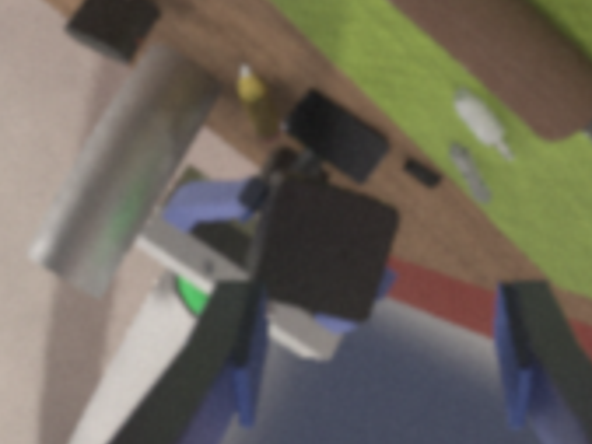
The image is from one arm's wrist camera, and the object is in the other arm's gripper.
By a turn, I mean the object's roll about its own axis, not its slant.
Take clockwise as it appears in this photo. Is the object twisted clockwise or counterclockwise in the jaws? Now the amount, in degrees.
Counterclockwise, 19 degrees
